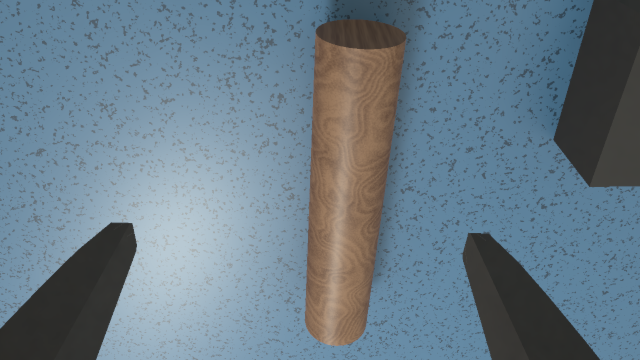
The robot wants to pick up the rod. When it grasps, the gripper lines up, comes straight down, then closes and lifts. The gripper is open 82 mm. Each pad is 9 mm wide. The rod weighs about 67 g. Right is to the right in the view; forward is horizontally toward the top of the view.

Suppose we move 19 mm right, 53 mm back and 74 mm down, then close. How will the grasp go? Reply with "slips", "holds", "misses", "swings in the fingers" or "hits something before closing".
holds

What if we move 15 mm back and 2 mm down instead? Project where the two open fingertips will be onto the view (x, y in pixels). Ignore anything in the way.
[148, 273] and [454, 281]

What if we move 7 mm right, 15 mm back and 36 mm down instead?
[199, 195] and [452, 203]

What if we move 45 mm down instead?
[176, 141] and [431, 150]

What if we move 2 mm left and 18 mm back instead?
[141, 286] and [447, 294]

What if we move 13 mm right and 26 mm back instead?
[200, 306] and [495, 313]

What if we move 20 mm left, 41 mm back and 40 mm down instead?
[134, 248] and [364, 255]

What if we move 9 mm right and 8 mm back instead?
[175, 259] and [493, 268]
